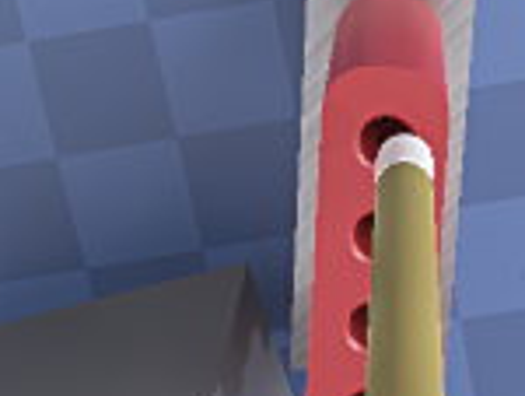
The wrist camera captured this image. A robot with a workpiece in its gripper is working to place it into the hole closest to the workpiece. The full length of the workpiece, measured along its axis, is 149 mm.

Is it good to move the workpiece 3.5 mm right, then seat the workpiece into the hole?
No. That move goes the wrong way. Move the workpiece 3.5 mm left. Then guide it straight in.
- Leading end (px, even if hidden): [404, 158]
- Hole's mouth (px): [385, 143]
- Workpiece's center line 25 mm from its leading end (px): [404, 210]
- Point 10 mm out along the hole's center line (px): [385, 161]
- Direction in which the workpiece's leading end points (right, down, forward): [0.00, -0.28, 0.96]
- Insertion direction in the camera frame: [0.00, -0.28, 0.96]
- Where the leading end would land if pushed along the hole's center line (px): [404, 143]
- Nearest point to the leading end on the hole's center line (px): [385, 158]
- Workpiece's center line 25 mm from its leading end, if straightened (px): [404, 210]
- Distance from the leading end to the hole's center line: 3.5 mm
